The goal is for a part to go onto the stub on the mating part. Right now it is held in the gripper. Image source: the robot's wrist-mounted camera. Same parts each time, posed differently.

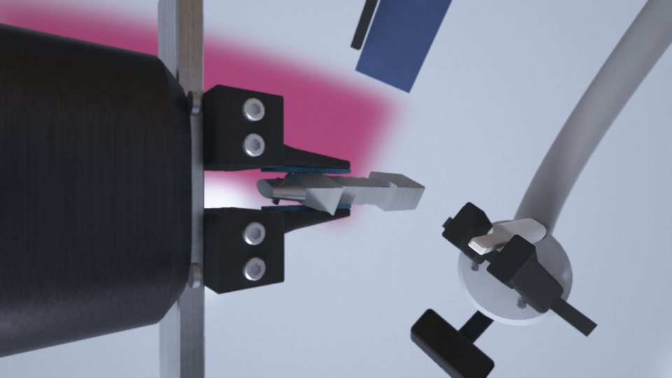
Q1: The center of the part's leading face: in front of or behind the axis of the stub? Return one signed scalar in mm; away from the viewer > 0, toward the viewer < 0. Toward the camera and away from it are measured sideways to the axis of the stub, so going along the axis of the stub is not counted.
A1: 25
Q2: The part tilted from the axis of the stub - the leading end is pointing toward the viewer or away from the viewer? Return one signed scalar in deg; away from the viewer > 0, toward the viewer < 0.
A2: -0.4
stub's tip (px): (476, 246)

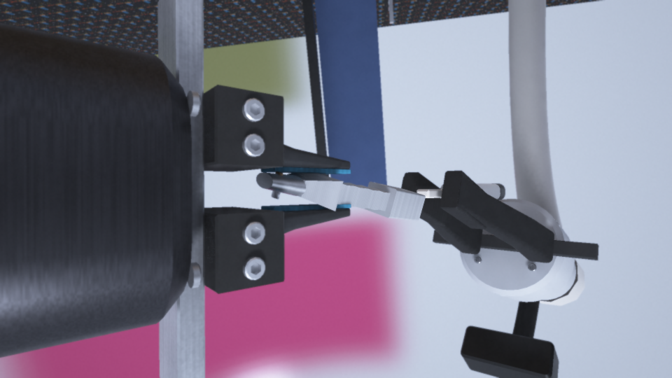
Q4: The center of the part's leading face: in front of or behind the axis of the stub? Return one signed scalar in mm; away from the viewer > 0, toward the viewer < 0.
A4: 0
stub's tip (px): (421, 193)

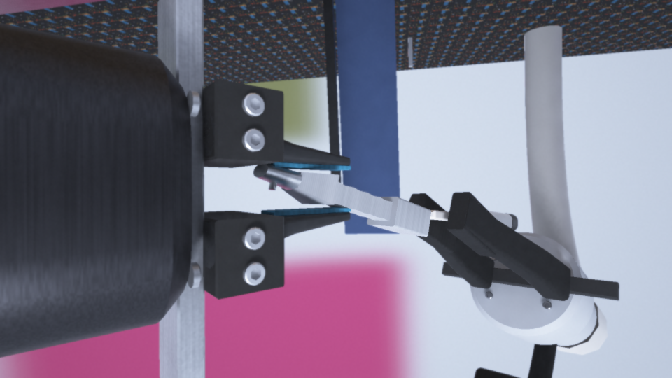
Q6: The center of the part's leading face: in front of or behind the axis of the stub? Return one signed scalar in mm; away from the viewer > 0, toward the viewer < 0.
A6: -1
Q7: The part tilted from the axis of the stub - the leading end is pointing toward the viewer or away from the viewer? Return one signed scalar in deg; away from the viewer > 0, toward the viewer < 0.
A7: -3.7
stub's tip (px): (427, 214)

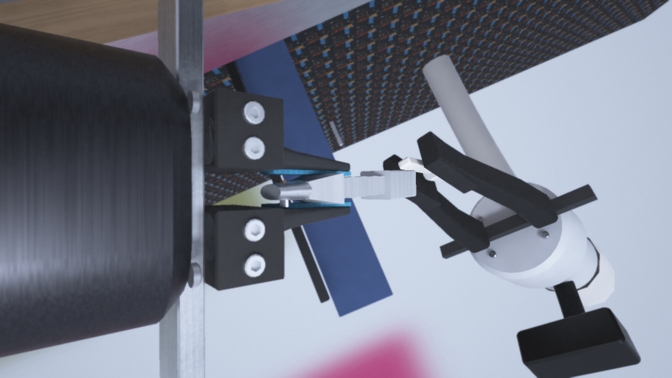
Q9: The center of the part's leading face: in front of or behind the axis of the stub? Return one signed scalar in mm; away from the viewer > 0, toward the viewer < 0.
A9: -7
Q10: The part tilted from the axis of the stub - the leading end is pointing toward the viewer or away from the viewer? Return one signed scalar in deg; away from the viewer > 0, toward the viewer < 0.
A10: 3.9
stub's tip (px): (403, 162)

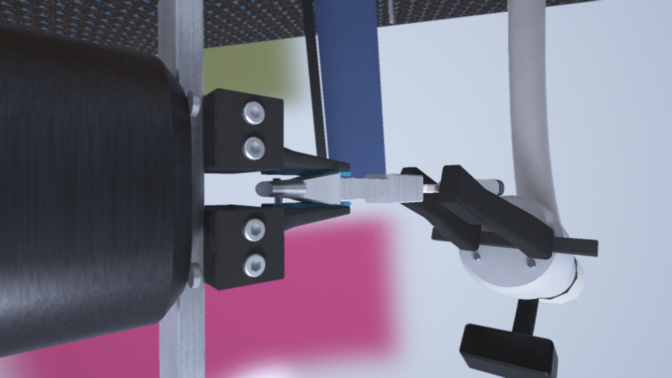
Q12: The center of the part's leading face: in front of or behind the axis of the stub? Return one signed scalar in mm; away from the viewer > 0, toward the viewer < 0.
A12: 0
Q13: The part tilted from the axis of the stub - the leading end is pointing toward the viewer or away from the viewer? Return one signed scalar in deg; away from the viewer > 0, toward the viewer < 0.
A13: 0.0
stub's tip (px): (419, 188)

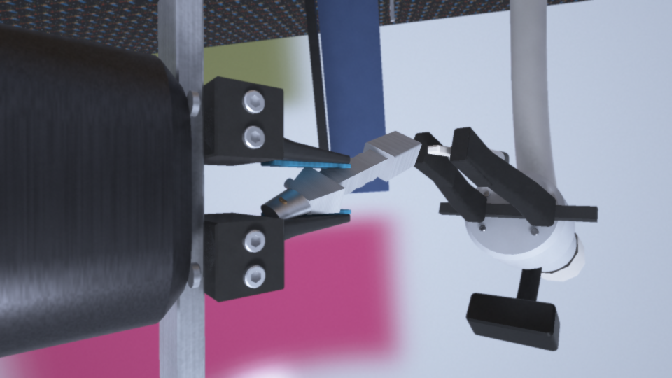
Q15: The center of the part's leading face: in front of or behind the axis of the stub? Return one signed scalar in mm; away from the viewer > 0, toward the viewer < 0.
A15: -2
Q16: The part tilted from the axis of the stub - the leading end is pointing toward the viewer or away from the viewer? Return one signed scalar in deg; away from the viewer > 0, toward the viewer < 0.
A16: 5.2
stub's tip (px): (432, 149)

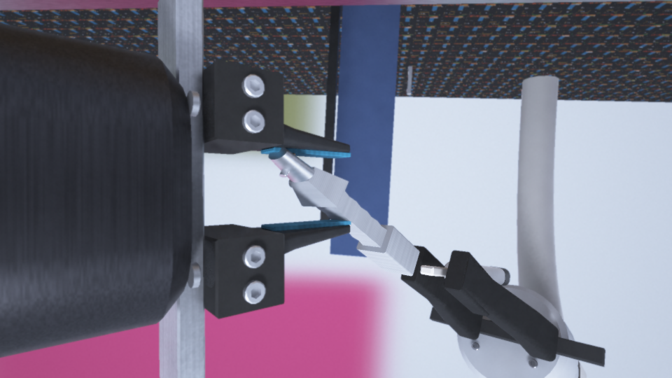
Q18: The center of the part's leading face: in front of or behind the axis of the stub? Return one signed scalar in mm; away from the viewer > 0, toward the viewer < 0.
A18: 3
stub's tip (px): (426, 270)
